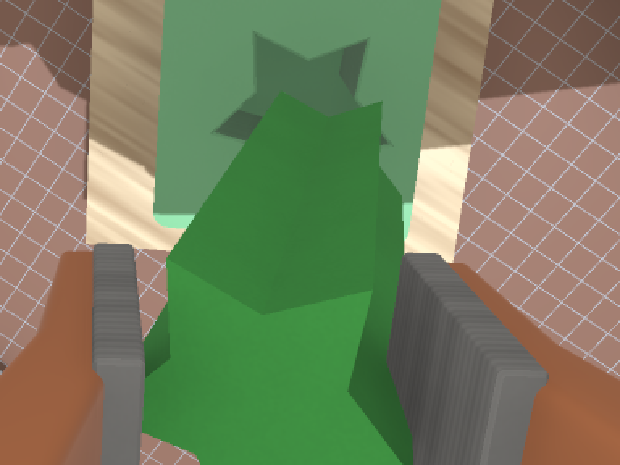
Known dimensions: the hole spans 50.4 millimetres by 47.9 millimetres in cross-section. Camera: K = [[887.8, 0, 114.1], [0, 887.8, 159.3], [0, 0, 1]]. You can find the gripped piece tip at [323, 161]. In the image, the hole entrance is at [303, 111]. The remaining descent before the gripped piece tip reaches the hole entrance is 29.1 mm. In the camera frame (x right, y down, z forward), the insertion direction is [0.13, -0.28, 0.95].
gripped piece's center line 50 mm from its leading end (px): [306, 219]
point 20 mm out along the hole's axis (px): [309, 128]
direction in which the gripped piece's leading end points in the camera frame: [0.29, -0.24, 0.93]
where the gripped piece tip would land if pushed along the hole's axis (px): [313, 133]
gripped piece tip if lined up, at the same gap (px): [312, 136]
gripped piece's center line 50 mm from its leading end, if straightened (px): [347, 228]
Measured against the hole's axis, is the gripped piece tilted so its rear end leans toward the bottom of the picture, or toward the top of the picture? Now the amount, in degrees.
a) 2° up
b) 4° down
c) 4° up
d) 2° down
a
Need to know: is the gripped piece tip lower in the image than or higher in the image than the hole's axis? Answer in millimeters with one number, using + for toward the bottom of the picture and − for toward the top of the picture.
+6.6
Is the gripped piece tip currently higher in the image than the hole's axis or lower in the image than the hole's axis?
lower
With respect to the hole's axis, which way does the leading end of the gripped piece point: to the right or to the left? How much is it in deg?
right, 9°
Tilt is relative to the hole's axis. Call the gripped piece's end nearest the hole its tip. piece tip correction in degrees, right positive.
-9
